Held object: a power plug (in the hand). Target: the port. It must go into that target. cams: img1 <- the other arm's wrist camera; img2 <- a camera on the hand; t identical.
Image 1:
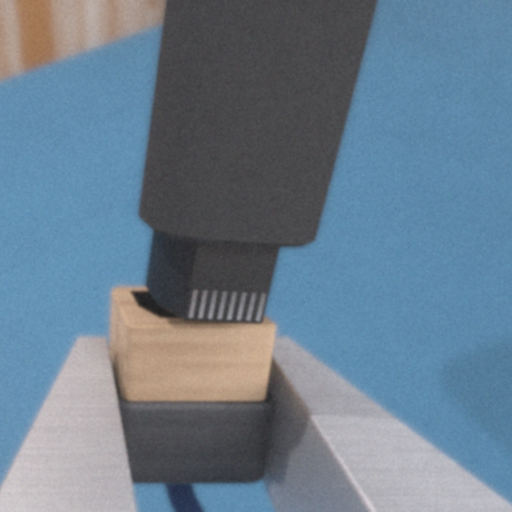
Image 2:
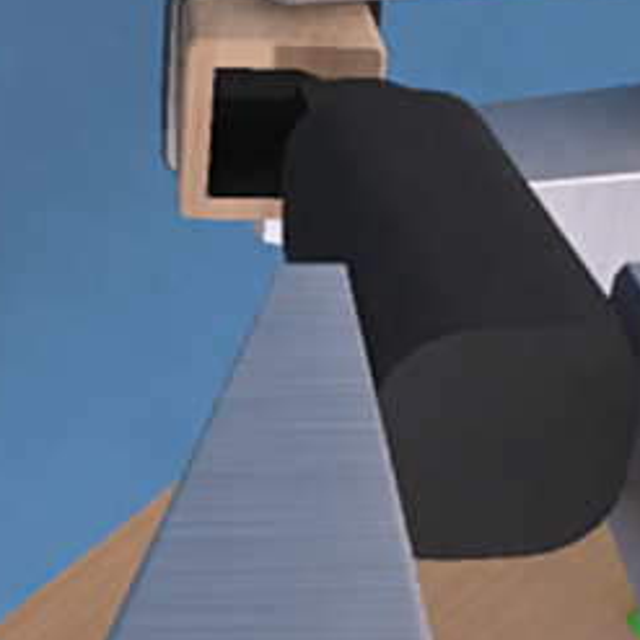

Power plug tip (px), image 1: [206, 304]
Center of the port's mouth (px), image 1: [185, 303]
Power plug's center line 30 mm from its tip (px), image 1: [254, 52]
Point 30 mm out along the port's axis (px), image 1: [206, 81]
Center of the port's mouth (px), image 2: [278, 136]
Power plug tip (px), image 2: [360, 143]
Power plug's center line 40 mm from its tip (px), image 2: [476, 395]
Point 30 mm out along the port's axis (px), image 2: [315, 321]
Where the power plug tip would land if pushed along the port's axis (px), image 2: [356, 132]
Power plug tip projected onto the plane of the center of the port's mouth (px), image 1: [204, 320]
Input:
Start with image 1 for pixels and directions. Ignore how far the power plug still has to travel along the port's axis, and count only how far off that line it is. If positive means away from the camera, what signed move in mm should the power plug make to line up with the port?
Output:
+7 mm
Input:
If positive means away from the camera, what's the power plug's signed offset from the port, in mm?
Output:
-7 mm
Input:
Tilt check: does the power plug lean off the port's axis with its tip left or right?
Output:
Left
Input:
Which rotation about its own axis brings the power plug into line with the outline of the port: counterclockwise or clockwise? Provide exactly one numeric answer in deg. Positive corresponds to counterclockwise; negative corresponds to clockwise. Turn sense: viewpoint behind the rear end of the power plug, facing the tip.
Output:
-2
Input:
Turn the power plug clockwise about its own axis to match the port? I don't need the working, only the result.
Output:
Yes
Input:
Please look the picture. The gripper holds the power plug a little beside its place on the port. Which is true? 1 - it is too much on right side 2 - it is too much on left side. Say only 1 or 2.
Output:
1
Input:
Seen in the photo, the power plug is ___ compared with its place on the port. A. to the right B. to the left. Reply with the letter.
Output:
A
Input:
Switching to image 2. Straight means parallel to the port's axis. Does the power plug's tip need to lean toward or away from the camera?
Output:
It needs to lean toward the camera.
